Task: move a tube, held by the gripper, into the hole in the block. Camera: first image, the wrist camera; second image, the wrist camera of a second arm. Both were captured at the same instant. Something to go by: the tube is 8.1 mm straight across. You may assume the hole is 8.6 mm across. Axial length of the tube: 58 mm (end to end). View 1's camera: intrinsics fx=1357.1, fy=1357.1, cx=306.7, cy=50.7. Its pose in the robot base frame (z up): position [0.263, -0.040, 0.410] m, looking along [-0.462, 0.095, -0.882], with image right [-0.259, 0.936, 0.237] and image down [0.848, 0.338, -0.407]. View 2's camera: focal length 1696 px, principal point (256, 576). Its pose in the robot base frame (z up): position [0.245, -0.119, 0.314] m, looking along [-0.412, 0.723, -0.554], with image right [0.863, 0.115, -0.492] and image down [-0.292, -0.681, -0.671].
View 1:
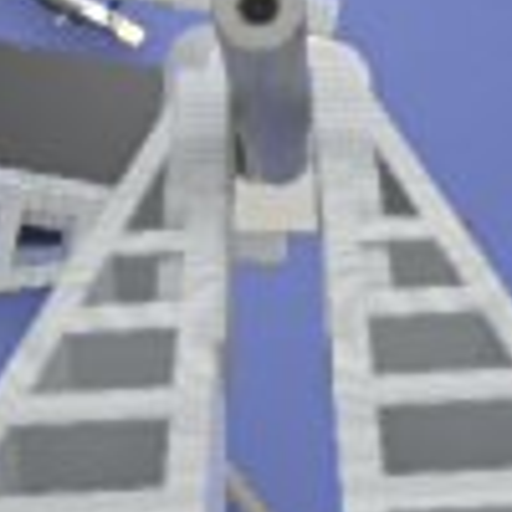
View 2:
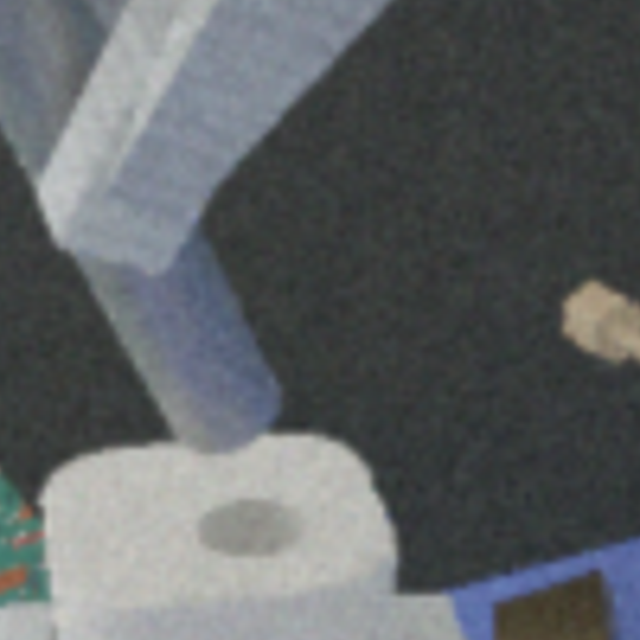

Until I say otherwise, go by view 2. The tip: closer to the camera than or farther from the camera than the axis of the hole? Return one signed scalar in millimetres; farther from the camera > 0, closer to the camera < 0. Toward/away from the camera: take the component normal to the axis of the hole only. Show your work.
View 2: tip at (227, 412), hole at (252, 527)
View 1: tip at (278, 154), hole at (261, 154)
Let g be the gap along the axis, d the offset away from view 2's camera, and s the offset to the right in view 2
s ≈ -1.5 mm
In view 2 it looks 8.5 mm out along the axis: 0.85 g + 0.52 d = 8.5
In view 1 it looks 1.8 mm out along the axis: 0.27 g + 0.88 d + 0.39 s = 1.8
Solving: g = 10.3 mm, d = -0.4 mm
Answer: -0.4
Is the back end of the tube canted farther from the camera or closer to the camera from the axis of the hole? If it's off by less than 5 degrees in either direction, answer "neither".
closer
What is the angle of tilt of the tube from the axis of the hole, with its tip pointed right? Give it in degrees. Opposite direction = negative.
18
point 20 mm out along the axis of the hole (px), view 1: (298, 180)
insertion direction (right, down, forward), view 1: [-0.26, -0.08, 0.96]
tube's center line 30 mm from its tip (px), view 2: (57, 88)
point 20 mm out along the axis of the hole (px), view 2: (244, 283)
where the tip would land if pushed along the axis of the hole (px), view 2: (232, 531)
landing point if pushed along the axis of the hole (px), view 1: (260, 142)
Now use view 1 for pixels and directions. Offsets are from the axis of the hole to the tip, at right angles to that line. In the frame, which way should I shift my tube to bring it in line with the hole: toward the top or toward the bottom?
bottom
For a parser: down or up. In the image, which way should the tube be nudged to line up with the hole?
down
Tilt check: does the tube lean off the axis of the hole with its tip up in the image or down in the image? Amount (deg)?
down, 22 degrees
